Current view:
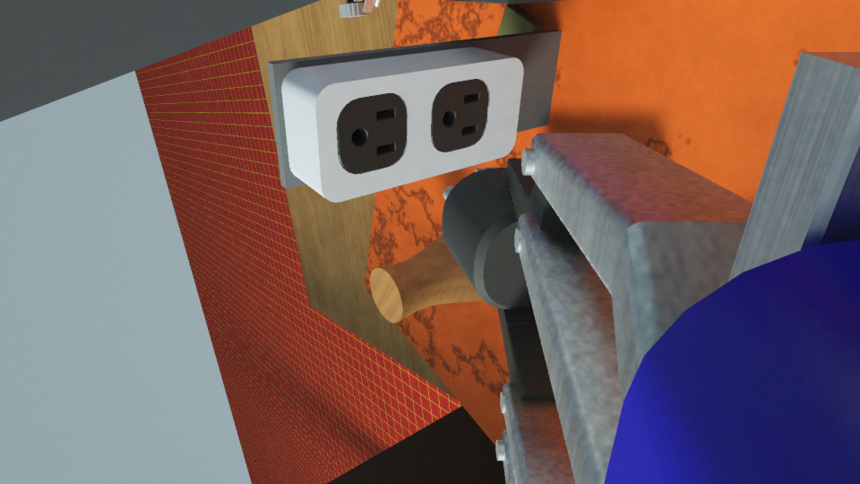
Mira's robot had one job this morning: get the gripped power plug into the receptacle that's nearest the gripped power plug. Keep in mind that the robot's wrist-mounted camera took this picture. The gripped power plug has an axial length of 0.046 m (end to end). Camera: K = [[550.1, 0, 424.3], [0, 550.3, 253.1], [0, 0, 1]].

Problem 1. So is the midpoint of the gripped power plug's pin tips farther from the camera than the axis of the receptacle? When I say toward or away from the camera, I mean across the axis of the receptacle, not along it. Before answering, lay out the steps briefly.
Tip at (467, 190), receptacle at (374, 134)
Gap along the axis ≈ 43.6 mm
Pushed straight in, it lands at (389, 149)
Its miss has a component of 20.3 px farther from the camera
Scale that way ≈ 2.23 px/mm
Offset = 20.3 / 2.23 = 9.1 mm
Answer: Yes

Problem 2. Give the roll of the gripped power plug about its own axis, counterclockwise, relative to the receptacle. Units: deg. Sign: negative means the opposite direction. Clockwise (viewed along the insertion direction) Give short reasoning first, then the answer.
Across its tip, its midline runs from (442, 193) to (492, 187)
Matched to the receptacle, that would run from (442, 193) to (492, 188)
So it's rolled about 1° counterclockwise
Answer: 1

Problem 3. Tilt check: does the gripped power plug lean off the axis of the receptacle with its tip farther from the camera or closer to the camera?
Farther

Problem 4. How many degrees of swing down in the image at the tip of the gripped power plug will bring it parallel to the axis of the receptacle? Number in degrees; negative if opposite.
10

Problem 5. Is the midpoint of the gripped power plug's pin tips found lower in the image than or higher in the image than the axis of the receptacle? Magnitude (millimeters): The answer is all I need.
Lower, 2.1 mm

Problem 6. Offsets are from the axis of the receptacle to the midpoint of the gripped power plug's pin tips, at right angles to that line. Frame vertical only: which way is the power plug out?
Toward the bottom

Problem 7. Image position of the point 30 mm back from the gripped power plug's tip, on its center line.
(505, 233)

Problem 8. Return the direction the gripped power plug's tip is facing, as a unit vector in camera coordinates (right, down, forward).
[-0.27, -0.47, 0.84]

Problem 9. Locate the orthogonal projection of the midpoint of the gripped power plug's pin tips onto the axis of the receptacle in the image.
(453, 174)
